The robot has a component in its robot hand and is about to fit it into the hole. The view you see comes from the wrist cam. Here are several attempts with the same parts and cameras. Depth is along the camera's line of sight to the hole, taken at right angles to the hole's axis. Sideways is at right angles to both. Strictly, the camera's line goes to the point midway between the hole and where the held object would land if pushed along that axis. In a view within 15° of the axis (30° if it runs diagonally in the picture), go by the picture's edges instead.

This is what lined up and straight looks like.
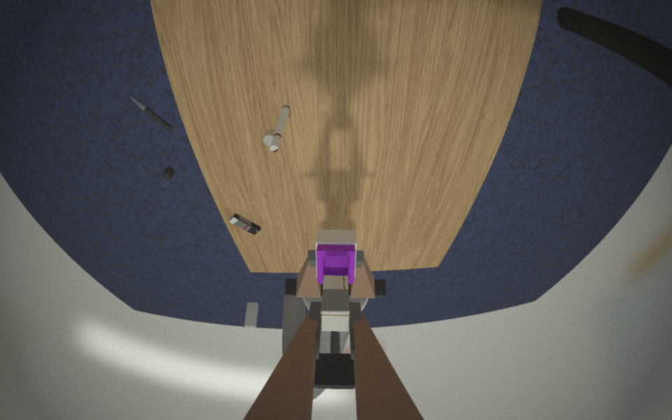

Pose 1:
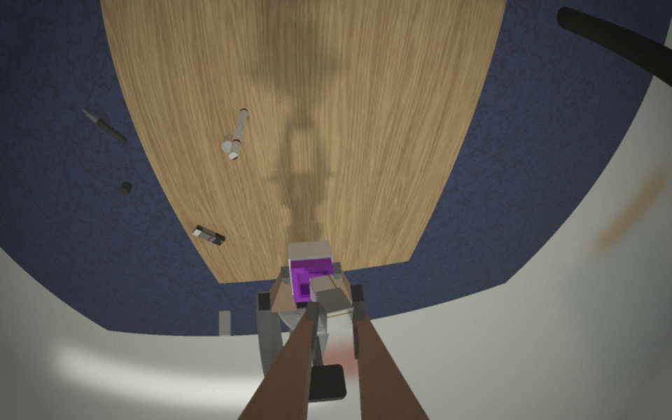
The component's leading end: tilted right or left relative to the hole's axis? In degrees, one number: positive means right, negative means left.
-11

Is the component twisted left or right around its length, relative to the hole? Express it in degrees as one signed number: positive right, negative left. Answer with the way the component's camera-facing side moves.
2

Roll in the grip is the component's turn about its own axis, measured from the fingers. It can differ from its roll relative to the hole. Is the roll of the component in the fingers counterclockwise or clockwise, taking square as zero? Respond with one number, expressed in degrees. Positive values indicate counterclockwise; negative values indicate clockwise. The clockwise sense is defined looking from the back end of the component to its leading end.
0

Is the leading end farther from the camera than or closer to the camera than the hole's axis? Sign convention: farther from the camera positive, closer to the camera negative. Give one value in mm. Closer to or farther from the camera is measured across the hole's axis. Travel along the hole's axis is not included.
-2
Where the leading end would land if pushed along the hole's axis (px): [320, 281]
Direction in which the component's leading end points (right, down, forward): [-0.34, -0.30, 0.89]

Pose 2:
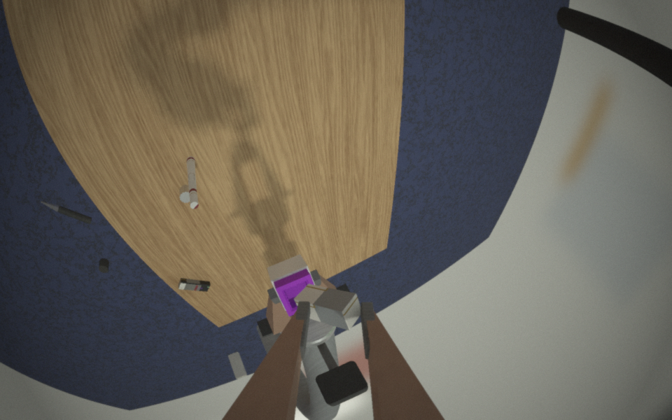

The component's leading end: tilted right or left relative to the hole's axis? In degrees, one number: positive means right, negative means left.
-34

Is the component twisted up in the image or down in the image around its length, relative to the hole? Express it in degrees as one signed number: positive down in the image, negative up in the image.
2

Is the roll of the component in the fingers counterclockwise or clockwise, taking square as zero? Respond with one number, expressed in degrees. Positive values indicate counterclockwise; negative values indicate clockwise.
29

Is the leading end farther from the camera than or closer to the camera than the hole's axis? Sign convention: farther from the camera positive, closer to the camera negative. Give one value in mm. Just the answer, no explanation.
-14
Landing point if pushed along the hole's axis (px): [295, 280]
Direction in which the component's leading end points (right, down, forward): [-0.80, 0.02, 0.60]

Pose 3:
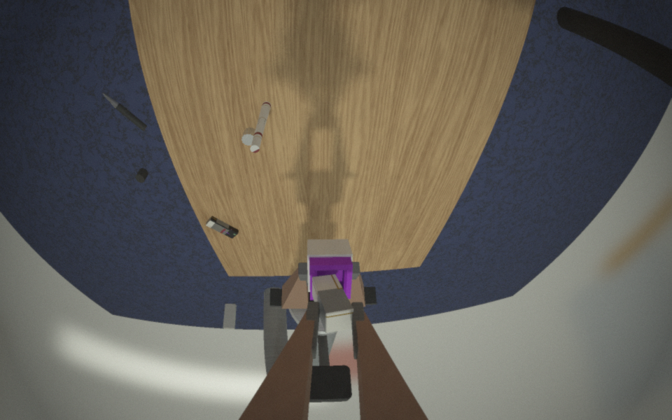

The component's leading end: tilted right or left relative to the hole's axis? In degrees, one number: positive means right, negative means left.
-11

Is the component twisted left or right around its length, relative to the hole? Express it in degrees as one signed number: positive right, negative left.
0

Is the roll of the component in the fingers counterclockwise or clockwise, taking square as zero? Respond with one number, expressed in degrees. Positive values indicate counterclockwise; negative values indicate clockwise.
-1

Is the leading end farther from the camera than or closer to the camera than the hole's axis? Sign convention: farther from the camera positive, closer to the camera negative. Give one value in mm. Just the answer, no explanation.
-1
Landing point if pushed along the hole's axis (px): [323, 283]
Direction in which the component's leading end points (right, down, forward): [-0.28, -0.32, 0.91]

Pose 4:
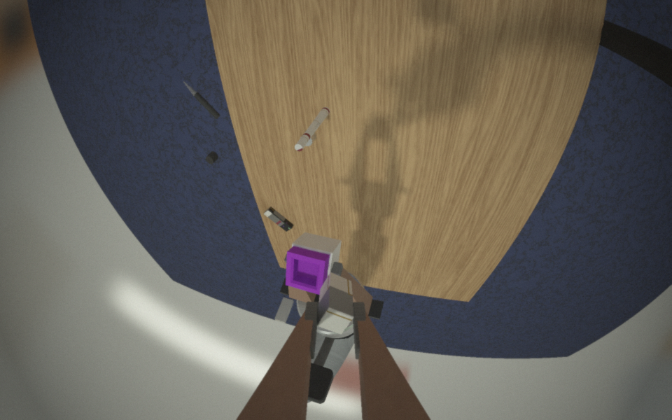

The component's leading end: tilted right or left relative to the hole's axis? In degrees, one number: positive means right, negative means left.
-15

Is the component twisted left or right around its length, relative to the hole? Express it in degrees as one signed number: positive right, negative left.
20

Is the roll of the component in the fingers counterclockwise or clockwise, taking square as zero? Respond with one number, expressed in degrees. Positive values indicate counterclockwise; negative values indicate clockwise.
-26
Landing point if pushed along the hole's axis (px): [337, 281]
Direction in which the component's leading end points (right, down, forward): [0.00, -0.31, 0.95]

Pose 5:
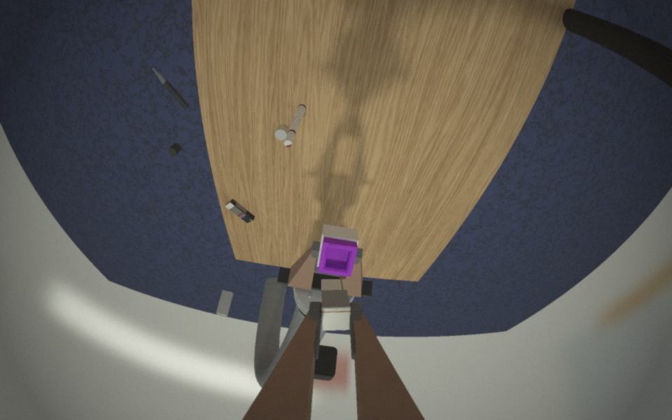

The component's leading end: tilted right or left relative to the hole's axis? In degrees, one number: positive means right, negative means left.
-3

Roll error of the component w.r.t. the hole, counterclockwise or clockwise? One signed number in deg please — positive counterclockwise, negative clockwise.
10

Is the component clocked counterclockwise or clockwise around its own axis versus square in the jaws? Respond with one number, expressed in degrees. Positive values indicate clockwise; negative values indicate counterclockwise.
0

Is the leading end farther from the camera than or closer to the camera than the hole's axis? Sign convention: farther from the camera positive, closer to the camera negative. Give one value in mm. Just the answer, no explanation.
-1
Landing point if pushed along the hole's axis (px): [333, 259]
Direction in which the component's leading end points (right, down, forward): [-0.05, -0.17, 0.98]

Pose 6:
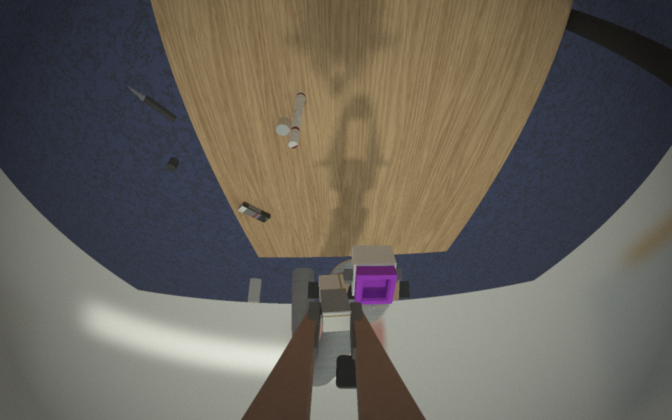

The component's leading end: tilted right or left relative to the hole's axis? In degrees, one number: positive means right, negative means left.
-7

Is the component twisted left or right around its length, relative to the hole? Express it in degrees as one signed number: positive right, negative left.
1

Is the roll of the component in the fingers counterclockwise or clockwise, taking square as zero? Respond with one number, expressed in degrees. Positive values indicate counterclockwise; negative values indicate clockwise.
0

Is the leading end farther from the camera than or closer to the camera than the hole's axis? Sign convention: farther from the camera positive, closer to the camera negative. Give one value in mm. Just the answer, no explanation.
-15
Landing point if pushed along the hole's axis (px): [330, 277]
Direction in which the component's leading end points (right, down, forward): [-0.11, -0.34, 0.94]

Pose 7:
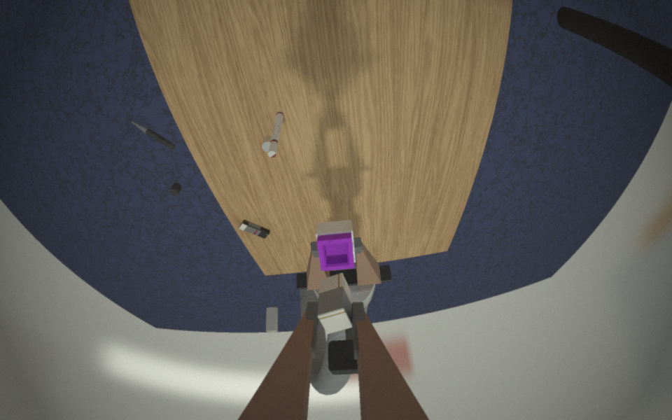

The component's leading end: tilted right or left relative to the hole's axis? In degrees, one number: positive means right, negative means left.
0

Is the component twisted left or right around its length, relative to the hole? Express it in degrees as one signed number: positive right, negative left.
-16

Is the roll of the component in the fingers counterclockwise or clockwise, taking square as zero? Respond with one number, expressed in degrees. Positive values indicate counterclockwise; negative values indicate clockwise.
22

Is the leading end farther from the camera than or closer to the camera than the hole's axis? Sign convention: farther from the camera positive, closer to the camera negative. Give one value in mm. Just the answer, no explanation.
-1
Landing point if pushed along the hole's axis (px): [335, 253]
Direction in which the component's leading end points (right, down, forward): [0.00, -0.31, 0.95]
